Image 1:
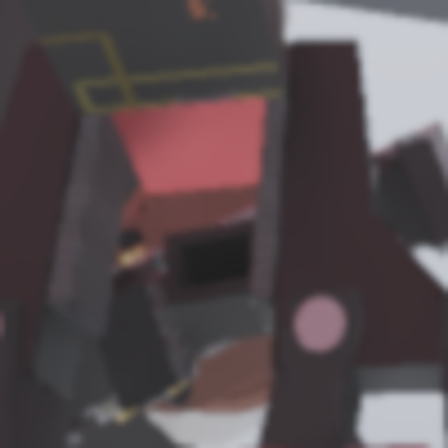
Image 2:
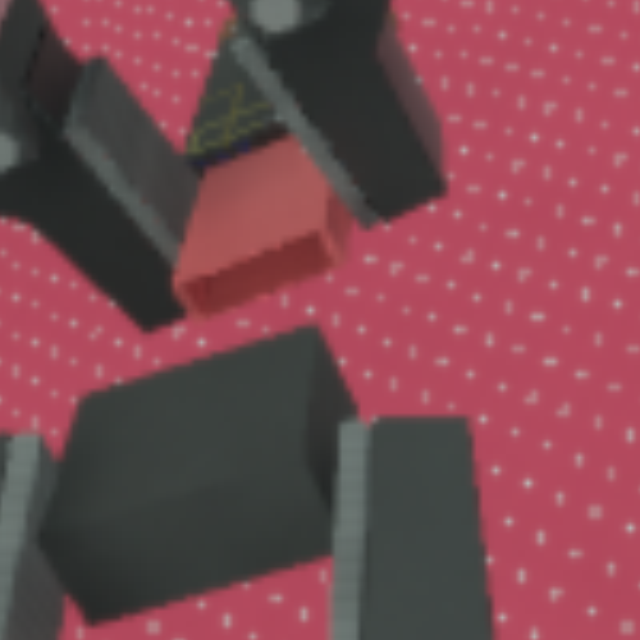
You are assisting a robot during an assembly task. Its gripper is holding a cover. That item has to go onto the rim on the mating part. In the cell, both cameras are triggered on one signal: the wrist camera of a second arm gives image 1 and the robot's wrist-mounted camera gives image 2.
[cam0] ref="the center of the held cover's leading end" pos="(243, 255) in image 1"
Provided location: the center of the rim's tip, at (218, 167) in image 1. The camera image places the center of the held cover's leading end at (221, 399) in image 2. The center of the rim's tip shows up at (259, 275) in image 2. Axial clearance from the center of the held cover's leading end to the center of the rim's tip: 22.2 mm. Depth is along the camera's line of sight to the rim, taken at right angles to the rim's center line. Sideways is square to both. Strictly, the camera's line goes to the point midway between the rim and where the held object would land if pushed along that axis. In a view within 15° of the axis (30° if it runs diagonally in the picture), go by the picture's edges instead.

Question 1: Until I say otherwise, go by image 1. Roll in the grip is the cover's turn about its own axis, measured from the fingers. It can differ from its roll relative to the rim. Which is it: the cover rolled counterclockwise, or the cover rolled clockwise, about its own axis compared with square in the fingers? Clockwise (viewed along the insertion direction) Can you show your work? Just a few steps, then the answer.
Across its leading end, its midline runs from (163, 270) to (322, 240)
Square in the fingers, that would run from (166, 293) to (317, 219)
So it's rolled about 17° counterclockwise
So: counterclockwise
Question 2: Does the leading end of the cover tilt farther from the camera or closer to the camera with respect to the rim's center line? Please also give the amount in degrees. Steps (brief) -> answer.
Leading end at (243, 255)
10 mm back along its center line: (253, 282)
If it were straight, that would be at (253, 284)
The difference has a component of 1.8 px farther from the camera
At about 6.85 px/mm, that's 1.8 / 6.85 = 0.3 mm
Its rear end leans asin(0.3 / 10) = 2° that way, so its leading end points closer to the camera
So: closer, 2°
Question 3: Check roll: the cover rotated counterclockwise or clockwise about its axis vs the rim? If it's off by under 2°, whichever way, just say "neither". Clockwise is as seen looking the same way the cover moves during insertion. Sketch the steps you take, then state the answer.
Across its leading end, its midline runs from (163, 270) to (322, 240)
Matched to the rim, that would run from (163, 263) to (323, 247)
So it's rolled about 5° clockwise
So: clockwise
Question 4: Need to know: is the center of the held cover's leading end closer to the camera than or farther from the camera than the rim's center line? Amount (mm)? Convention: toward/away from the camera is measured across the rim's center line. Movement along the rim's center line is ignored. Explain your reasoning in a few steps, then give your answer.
Image 1: leading end at (243, 255), rim at (218, 167)
Image 2: leading end at (221, 399), rim at (259, 275)
Let g be the gap along the axis, d the offset away from image 1's camera, and s the offset to the right in image 1
s ≈ -0.6 mm
In image 1 it looks 12.2 mm out along the axis: 0.48 g - 0.88 d = 12.2
In image 2 it looks 11.1 mm out along the axis: 0.56 g + 0.79 d - 0.24 s = 11.1
Solving: g = 22.1 mm, d = -1.8 mm
So: closer, 1.8 mm
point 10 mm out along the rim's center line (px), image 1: (230, 202)
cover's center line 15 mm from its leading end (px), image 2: (197, 523)
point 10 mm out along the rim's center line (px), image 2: (247, 333)
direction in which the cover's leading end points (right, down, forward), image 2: [-0.05, -0.40, 0.92]
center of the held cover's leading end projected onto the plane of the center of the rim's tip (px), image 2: (251, 260)
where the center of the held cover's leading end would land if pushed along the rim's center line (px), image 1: (218, 181)
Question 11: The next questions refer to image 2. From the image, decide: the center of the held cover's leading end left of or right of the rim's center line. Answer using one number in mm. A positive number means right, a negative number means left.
-1.1
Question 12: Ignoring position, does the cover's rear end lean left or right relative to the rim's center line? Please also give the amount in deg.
right, 1°
